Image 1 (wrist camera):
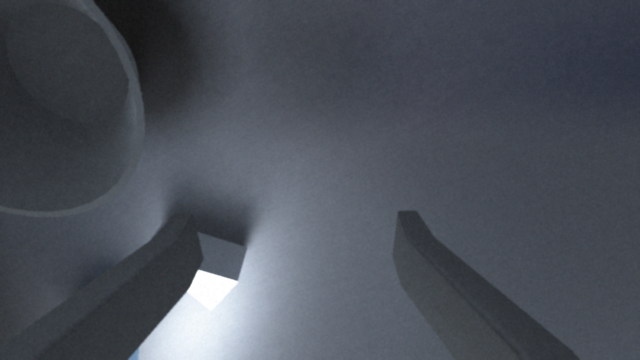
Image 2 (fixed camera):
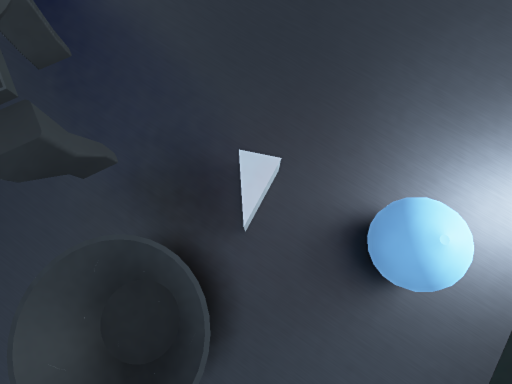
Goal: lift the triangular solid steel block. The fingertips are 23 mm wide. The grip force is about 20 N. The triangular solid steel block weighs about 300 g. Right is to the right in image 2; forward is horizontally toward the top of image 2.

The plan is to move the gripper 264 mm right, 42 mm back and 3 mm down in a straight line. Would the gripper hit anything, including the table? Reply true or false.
false
